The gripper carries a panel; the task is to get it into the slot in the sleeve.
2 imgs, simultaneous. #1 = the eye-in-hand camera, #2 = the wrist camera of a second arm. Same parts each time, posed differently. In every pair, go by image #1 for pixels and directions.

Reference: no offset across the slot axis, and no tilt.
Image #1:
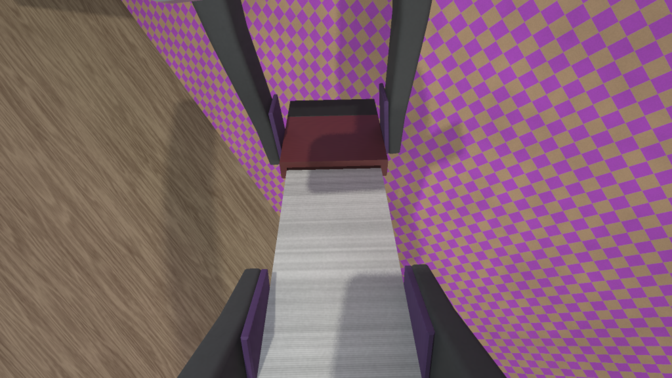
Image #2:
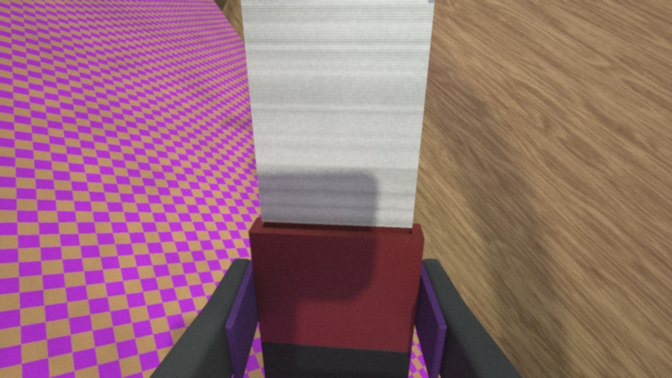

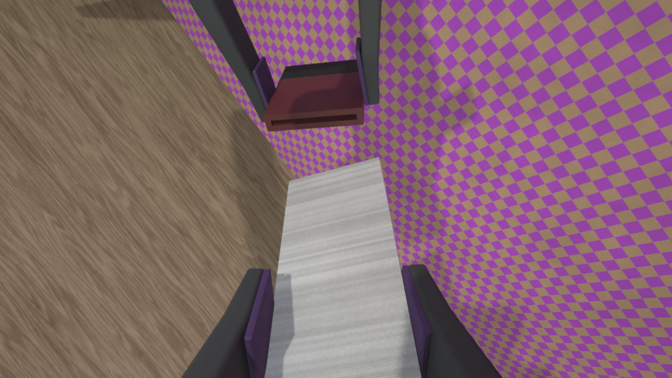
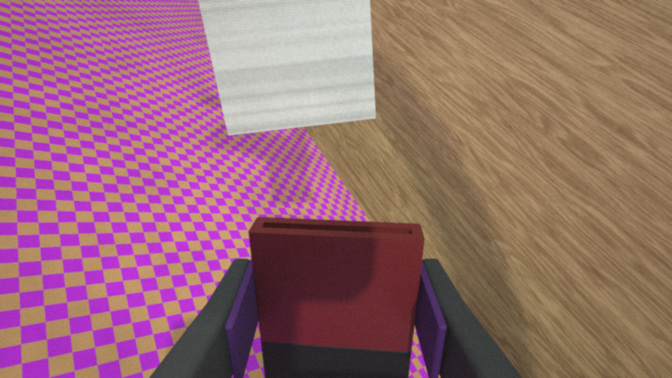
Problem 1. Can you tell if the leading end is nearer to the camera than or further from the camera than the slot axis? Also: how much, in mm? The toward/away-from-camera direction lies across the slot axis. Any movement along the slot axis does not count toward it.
further, 7.4 mm
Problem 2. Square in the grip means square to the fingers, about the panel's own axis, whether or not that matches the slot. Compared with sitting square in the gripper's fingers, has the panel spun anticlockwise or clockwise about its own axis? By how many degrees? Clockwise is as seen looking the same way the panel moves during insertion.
anticlockwise, 17°
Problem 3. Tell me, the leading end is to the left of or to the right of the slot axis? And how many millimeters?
right, 12.4 mm
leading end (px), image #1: (333, 171)
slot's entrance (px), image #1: (313, 120)
